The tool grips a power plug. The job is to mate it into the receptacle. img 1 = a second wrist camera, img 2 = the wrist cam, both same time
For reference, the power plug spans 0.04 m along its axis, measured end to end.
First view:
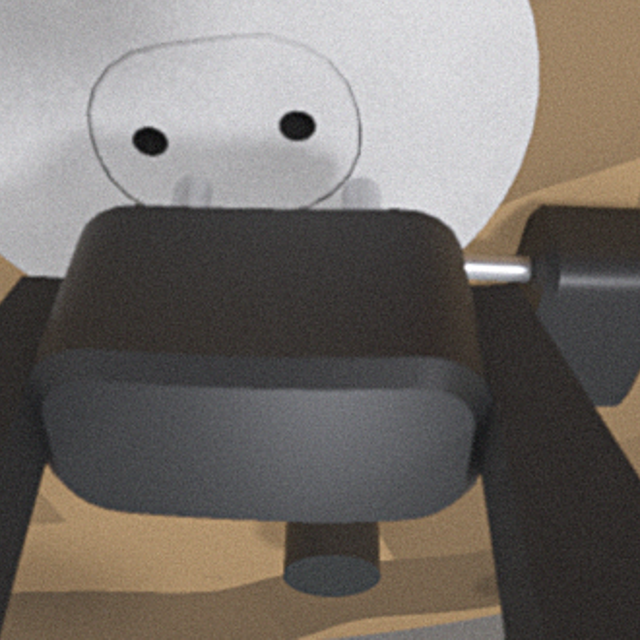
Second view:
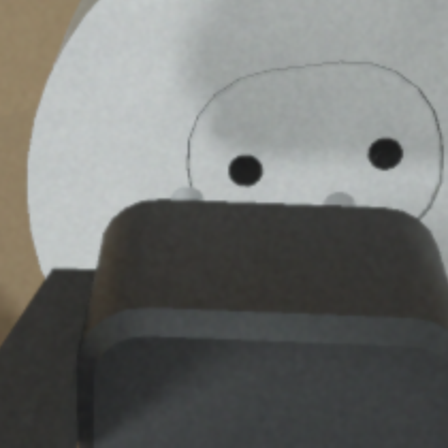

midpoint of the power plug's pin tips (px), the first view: (277, 190)
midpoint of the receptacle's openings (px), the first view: (222, 134)
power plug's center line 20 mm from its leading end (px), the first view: (268, 305)
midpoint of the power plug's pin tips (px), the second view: (263, 202)
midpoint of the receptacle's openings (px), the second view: (315, 162)
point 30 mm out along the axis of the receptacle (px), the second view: (339, 278)
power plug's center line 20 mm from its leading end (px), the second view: (268, 296)
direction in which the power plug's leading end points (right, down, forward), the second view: [0.03, -0.29, 0.96]
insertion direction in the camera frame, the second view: [0.01, -0.23, 0.97]
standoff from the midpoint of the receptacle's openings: 11.6 mm
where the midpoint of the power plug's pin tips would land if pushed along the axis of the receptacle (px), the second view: (259, 163)
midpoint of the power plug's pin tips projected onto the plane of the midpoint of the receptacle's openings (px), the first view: (282, 133)
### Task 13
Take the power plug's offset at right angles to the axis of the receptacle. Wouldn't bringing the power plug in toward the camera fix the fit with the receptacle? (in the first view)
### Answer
No
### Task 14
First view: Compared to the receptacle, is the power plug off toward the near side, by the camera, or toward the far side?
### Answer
Toward the near side, 1.5 mm.
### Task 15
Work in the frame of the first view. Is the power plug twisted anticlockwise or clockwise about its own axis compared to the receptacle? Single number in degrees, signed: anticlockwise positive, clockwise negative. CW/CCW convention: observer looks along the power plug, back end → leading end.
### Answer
-9
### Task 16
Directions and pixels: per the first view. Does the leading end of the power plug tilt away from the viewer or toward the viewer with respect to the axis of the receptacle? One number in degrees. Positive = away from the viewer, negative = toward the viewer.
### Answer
4
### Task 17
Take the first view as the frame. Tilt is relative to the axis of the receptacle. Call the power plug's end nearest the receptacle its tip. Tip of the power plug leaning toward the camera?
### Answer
No
